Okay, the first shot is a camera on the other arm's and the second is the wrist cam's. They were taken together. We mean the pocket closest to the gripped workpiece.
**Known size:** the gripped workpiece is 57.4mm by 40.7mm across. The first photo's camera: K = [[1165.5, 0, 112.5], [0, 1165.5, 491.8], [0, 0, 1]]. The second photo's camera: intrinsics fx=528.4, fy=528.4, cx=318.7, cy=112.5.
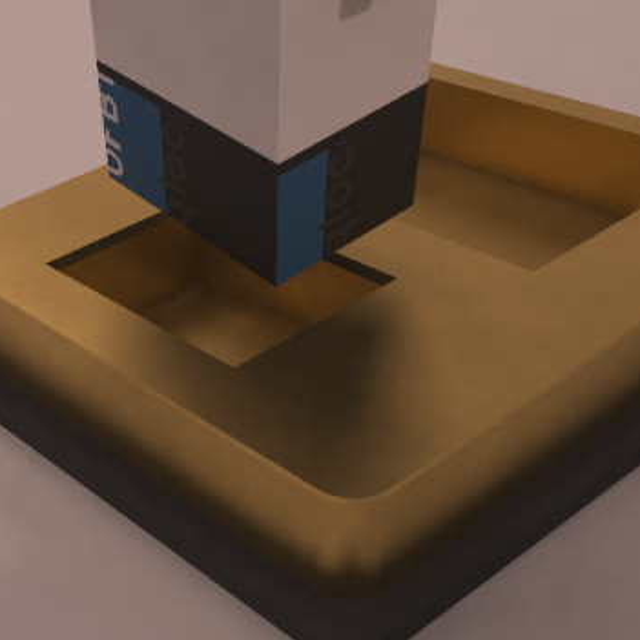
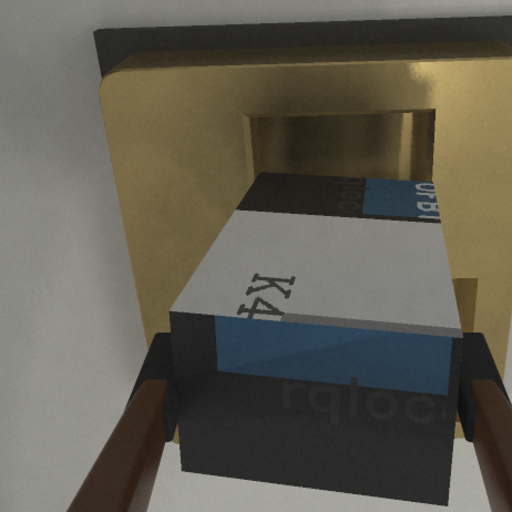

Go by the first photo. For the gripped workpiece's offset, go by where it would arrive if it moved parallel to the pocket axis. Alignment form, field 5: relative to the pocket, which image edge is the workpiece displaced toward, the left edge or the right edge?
Right edge
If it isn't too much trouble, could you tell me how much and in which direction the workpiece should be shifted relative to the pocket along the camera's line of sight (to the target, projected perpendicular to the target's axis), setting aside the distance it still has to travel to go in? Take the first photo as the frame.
9.7 mm toward the camera
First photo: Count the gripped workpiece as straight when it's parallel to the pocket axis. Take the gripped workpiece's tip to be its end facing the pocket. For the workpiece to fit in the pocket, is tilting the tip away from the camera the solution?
No
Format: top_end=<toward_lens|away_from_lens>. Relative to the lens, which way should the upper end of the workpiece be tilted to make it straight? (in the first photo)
top_end=away_from_lens
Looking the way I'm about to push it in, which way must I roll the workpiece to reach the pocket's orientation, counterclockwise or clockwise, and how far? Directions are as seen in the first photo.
Counterclockwise, 2°.
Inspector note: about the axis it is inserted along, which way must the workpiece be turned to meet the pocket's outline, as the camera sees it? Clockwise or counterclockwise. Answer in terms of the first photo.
counterclockwise
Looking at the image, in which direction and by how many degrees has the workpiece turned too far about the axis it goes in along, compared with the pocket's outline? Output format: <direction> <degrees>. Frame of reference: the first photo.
clockwise 2
